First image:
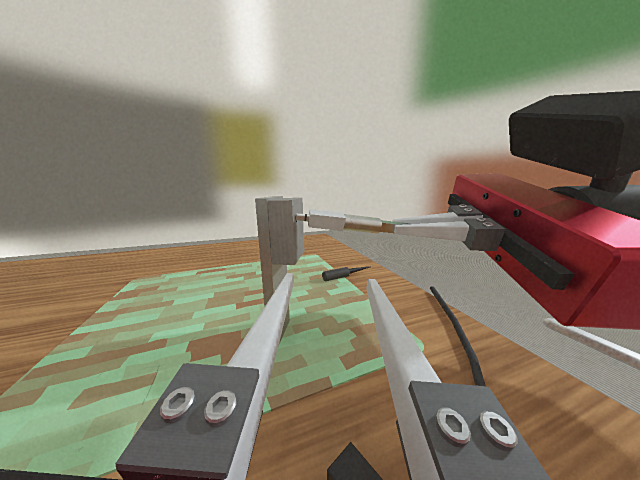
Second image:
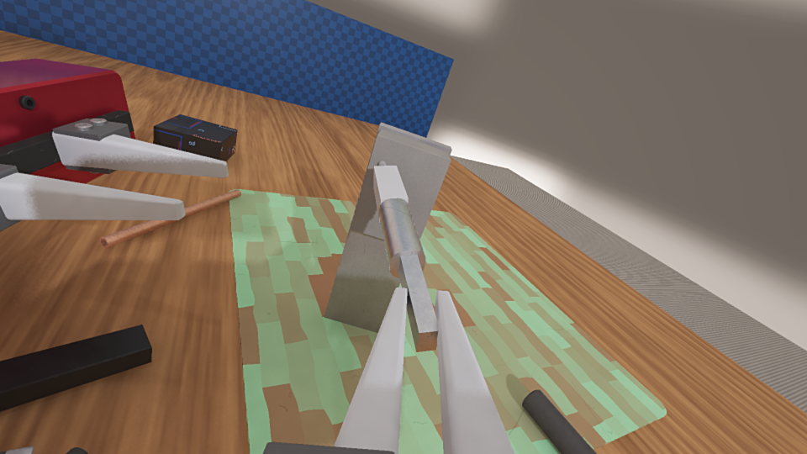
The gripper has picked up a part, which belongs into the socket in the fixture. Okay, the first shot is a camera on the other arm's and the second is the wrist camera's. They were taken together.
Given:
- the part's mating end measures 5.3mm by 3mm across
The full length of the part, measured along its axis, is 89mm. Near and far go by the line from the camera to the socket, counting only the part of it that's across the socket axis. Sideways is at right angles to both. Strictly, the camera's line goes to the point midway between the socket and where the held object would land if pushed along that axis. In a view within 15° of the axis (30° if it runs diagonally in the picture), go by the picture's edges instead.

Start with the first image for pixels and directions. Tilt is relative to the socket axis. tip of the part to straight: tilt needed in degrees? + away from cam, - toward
+17°
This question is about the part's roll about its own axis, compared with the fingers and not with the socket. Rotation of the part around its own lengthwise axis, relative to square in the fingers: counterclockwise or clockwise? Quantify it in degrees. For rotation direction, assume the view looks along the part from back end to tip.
clockwise, 1 deg
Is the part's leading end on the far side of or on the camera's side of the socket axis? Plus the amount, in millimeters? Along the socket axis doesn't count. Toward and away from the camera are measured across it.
camera's side, 4.2 mm
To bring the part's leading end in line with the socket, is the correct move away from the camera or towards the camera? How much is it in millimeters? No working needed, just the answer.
away, 4.2 mm
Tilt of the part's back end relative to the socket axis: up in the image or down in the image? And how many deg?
down, 6 deg
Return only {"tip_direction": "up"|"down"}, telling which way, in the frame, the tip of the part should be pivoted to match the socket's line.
{"tip_direction": "down"}
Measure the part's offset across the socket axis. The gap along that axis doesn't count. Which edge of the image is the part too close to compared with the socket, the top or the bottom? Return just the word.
top
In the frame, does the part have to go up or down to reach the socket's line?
It has to go down in the frame.
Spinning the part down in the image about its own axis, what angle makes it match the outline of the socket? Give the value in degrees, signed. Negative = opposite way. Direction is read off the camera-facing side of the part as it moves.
-15
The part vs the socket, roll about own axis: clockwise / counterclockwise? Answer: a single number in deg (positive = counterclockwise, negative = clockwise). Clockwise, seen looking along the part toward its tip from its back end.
+15
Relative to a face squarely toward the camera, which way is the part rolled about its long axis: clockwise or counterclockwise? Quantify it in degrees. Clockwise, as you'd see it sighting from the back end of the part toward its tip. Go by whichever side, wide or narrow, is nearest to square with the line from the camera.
Unclear from this view: somewhere between 11 deg counterclockwise and 73 deg counterclockwise. A closer look or another angle would help.
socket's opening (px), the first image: (296, 218)
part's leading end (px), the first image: (296, 216)
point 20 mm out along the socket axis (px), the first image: (323, 218)
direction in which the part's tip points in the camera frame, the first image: [-0.98, -0.09, -0.17]
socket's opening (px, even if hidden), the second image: (389, 172)
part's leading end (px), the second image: (382, 166)
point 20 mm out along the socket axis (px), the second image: (385, 186)
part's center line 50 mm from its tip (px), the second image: (401, 238)
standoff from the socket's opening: 0.8 mm
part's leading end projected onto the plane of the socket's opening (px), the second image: (382, 165)
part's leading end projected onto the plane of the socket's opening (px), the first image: (294, 216)
